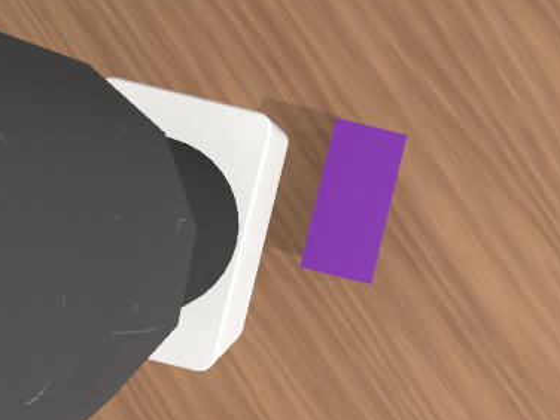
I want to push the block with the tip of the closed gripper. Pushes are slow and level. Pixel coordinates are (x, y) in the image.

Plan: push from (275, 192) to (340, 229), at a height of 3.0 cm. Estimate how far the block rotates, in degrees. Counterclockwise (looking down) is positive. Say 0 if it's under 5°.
28
